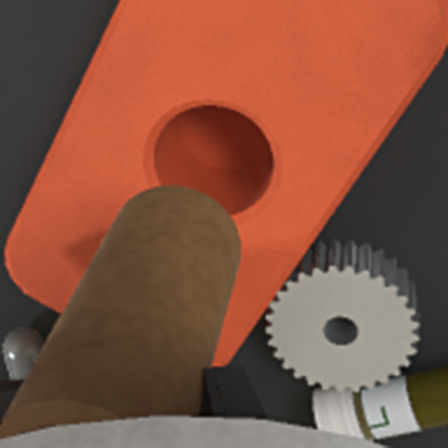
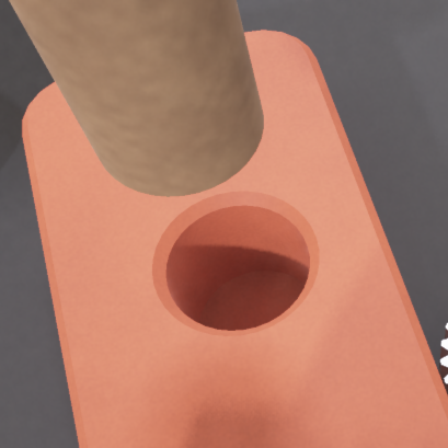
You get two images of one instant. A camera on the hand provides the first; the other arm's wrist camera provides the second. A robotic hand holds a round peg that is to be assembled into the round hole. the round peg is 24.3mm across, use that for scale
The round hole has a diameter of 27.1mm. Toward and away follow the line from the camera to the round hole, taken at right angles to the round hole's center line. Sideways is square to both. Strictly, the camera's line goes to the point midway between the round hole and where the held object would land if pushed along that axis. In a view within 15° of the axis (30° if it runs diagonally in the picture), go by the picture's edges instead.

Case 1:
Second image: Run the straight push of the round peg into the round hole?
Yes. It's lined up and straight, so slide it straight in.
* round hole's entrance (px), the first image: [211, 166]
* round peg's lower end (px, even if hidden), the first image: [178, 240]
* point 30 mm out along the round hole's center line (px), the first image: [186, 228]
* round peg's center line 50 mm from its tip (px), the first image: [108, 410]
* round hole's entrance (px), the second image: [236, 260]
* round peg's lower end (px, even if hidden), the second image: [183, 135]
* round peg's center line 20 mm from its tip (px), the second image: [142, 32]
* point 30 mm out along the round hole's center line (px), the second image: [199, 163]
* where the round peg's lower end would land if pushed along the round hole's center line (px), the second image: [231, 258]
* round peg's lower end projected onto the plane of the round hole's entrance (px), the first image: [209, 162]

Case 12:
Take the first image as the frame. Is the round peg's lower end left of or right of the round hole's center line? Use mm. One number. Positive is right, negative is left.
-0.6

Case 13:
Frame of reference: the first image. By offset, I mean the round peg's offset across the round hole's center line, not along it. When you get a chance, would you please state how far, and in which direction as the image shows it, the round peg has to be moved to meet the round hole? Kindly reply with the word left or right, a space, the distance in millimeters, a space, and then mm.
right 0.6 mm

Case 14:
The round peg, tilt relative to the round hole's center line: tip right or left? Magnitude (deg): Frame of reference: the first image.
0°
